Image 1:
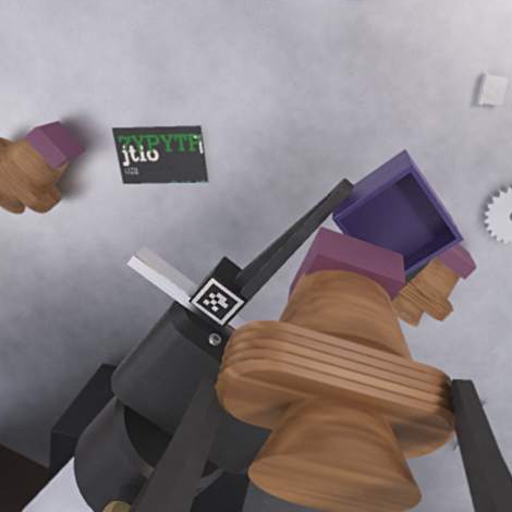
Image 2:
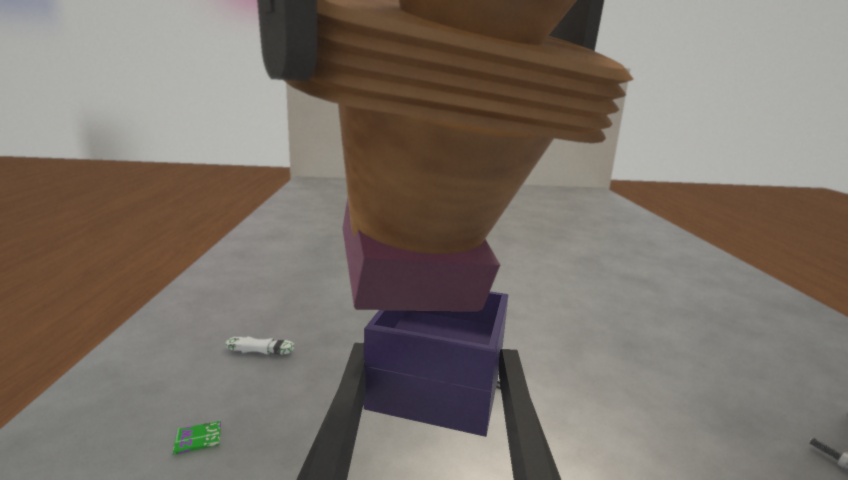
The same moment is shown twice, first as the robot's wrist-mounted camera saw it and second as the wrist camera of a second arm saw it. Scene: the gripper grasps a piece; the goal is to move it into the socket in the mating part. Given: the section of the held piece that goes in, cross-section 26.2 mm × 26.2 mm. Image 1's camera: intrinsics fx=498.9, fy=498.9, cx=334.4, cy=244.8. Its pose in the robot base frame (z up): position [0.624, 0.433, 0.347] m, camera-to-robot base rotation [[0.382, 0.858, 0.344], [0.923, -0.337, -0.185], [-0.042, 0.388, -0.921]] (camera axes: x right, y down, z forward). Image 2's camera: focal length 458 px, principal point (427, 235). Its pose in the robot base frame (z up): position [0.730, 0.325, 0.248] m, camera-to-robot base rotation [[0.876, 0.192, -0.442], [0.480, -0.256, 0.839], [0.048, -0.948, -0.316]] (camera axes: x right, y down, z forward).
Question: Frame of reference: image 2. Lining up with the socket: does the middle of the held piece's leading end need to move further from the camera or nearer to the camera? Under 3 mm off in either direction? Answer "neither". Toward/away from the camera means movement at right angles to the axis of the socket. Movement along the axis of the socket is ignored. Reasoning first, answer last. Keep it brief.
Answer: Image 2: tip at (406, 270), socket at (442, 308)
Image 1: tip at (344, 268), socket at (398, 229)
Let g be the gap along the axis, d the offset away from image 2's camera, and s the offset to the right in image 2
s ≈ -9.0 mm
In image 2 it looks 7.6 mm out along the axis: 0.89 g + 0.45 d + 0.02 s = 7.6
In image 1 it looks -18.5 mm across the axis (right is positive): 0.81 d + 0.58 s = -18.5
Solving: g = 17.0 mm, d = -16.4 mm
So: further

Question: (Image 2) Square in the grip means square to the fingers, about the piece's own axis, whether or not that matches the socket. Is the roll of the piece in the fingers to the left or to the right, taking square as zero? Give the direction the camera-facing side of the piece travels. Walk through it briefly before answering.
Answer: Across its tip, its midline runs from (349, 268) to (459, 273)
Square in the fingers, that would run from (356, 282) to (450, 260)
So it's rolled about 21° to the left
So: left

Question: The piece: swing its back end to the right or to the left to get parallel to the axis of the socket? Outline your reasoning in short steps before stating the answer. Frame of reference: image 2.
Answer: Tip at (406, 270)
50 mm back along its center line: (472, 28)
If it were straight, that would be at (416, 19)
The difference has a component of 56.2 px to the right
At about 5.79 px/mm, that's 56.2 / 5.79 = 9.7 mm
Its back end leans asin(9.7 / 50) = 11° that way, so its tip points to the left
So: left

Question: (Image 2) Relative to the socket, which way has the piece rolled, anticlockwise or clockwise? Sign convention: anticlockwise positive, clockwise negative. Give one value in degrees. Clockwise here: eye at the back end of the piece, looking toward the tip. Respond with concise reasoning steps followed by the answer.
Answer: Across its tip, its midline runs from (349, 268) to (459, 273)
Matched to the socket, that would run from (354, 250) to (460, 291)
So it's rolled about 30° anticlockwise
So: 30

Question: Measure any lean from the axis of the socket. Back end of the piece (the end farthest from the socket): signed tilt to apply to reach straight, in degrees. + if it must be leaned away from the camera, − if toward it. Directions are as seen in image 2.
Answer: 14°

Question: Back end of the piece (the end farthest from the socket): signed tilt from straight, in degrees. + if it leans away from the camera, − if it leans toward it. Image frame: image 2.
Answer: -14°

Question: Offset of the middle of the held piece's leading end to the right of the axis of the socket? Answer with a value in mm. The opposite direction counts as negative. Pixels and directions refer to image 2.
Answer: -9.0

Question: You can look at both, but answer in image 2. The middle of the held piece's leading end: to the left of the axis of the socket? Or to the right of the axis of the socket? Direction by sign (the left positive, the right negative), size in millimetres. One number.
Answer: 9.0
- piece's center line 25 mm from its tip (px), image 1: (342, 332)
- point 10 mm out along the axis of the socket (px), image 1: (400, 240)
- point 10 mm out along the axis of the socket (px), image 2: (445, 273)
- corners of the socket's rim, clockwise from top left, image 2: (407, 280), (501, 295), (488, 345), (373, 324)
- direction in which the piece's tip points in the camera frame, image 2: [-0.23, 0.82, 0.52]
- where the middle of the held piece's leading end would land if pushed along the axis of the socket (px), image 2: (404, 339)
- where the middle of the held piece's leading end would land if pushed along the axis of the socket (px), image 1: (345, 247)

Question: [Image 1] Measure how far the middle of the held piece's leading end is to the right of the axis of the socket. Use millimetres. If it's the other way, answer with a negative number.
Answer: -18.0

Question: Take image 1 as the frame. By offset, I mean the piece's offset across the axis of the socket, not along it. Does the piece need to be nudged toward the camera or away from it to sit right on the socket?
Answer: Toward it

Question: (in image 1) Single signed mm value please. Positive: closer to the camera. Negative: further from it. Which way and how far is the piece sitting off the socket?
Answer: -4.8
